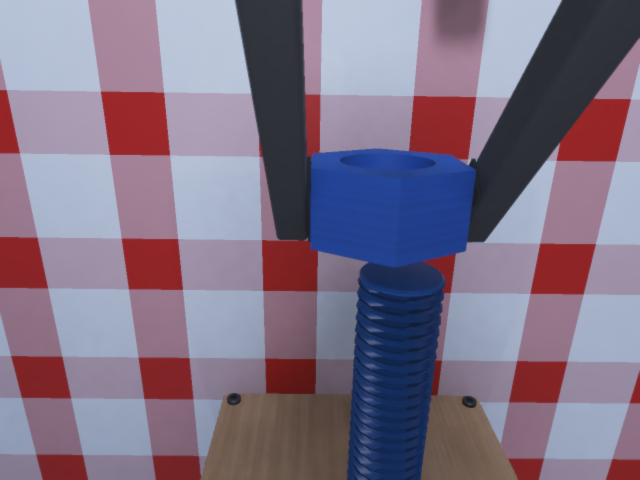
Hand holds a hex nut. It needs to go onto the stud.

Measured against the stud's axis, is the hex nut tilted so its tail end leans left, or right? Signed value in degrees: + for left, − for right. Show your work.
Leading end at (382, 236)
20 mm back along its center line: (387, 162)
If it were straight, that would be at (387, 162)
The difference has a component of 0.8 px left
At about 3.95 px/mm, that's 0.8 / 3.95 = 0.2 mm
Its tail end leans asin(0.2 / 20) = 1° that way, so its leading end points right
So: 1
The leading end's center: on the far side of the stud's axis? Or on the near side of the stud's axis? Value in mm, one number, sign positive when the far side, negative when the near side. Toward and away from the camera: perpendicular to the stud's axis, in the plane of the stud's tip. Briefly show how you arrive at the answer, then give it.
Leading end at (382, 236), stud at (401, 272)
Gap along the axis ≈ 9.6 mm
Pushed straight on, it lands at (380, 269)
Its miss has a component of 1.9 px to the far side
Scale that way ≈ 1.46 px/mm
Offset = 1.9 / 1.46 = 1.3 mm
So: 1.3
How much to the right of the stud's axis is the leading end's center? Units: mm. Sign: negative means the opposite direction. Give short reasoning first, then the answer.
Leading end at (382, 236), stud at (401, 272)
Gap along the axis ≈ 9.6 mm
Pushed straight on, it lands at (380, 269)
Its miss has a component of 21.8 px left
Scale that way ≈ 3.69 px/mm
Offset = 21.8 / 3.69 = 5.9 mm
So: -5.9
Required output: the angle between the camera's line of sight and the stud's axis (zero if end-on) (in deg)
66°
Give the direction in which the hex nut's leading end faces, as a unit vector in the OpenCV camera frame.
[-0.01, 0.94, 0.33]
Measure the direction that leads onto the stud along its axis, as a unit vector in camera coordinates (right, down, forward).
[-0.02, 0.94, 0.35]
